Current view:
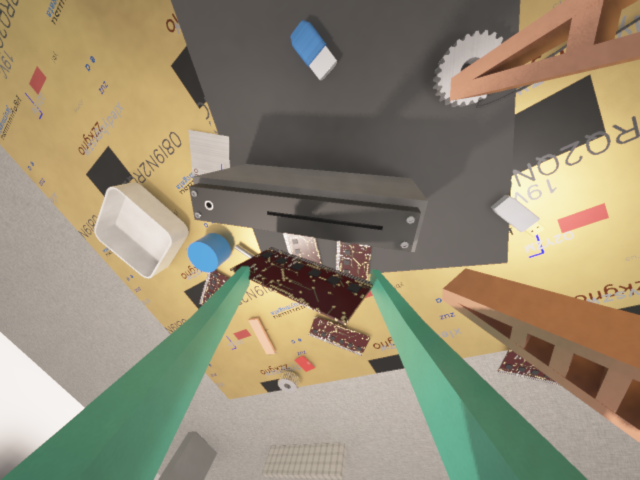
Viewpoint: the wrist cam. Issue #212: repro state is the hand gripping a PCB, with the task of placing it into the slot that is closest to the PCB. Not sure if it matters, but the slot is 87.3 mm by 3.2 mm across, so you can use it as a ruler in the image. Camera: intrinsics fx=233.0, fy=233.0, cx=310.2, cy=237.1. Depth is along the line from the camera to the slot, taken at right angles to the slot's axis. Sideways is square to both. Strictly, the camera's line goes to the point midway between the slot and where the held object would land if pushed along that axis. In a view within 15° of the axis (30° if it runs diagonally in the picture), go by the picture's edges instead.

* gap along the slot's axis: 18.0 mm
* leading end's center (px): (316, 263)
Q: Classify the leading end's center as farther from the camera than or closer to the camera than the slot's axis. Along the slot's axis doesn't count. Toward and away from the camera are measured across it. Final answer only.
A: farther
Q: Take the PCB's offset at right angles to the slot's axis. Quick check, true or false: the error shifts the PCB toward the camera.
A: False
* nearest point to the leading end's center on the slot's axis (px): (316, 229)
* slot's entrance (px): (321, 220)
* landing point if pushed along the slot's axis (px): (322, 252)
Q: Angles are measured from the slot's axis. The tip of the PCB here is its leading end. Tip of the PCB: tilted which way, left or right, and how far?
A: 17° to the right
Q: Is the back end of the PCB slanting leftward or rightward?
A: It slants leftward.
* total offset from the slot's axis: 26.4 mm
